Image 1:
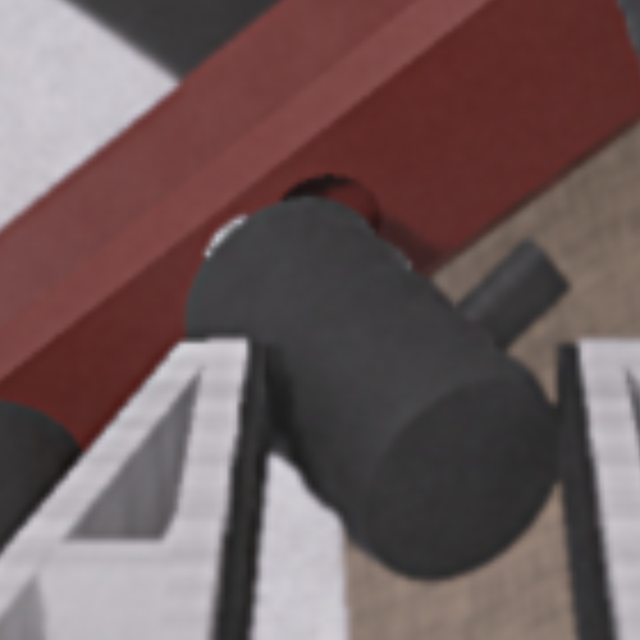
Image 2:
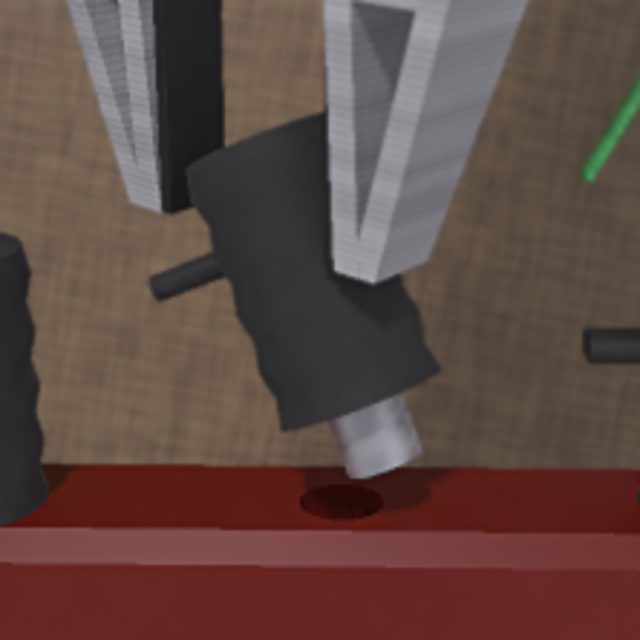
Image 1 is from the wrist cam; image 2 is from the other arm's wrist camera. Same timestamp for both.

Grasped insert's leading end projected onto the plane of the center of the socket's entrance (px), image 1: x=245, y=212
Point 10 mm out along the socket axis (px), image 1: x=335, y=311
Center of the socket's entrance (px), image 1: x=327, y=220
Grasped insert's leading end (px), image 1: x=246, y=257
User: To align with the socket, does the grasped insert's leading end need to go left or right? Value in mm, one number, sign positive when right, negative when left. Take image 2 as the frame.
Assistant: -3.5
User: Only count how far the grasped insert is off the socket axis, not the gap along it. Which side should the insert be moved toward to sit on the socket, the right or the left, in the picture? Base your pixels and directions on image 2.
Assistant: left
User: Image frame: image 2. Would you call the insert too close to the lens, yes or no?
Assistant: Yes
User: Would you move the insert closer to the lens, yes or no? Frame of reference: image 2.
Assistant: No
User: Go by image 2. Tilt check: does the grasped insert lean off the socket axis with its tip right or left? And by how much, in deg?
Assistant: 22° right
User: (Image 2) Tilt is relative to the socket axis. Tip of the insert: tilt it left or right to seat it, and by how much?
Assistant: Left by 22°
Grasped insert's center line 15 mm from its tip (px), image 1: x=361, y=375
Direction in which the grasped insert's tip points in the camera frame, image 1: [-0.48, -0.39, 0.79]
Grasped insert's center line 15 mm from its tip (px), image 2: x=316, y=283
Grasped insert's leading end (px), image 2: x=386, y=464
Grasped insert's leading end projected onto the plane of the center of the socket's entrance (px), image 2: x=385, y=524
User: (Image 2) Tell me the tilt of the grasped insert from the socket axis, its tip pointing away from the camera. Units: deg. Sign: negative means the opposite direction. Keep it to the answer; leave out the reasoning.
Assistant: -14
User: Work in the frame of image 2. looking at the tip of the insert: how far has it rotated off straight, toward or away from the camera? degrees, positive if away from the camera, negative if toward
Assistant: -14°
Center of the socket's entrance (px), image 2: x=341, y=501
